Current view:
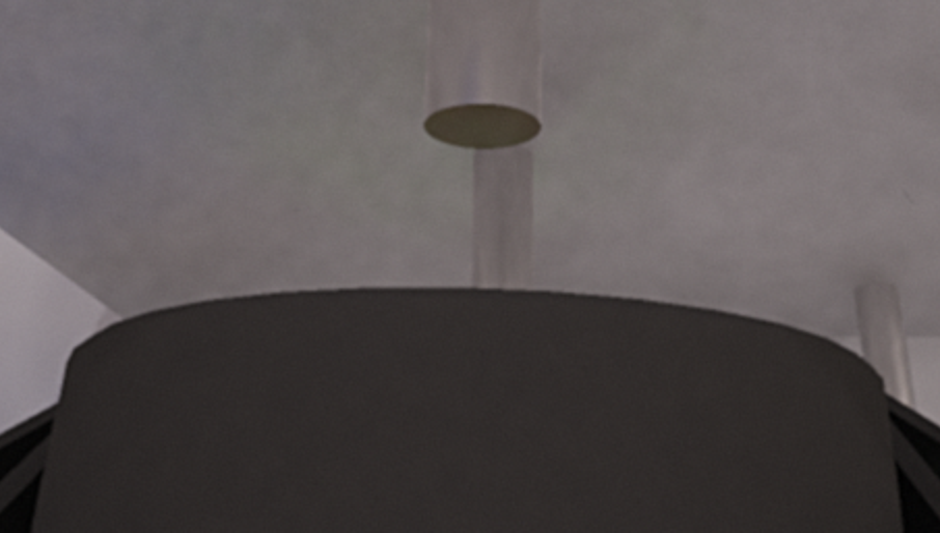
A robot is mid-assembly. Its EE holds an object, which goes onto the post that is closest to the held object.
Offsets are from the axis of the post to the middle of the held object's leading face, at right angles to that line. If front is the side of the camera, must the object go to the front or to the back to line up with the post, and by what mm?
To the front, 18 mm.

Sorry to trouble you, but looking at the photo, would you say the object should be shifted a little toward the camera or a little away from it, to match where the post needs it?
toward
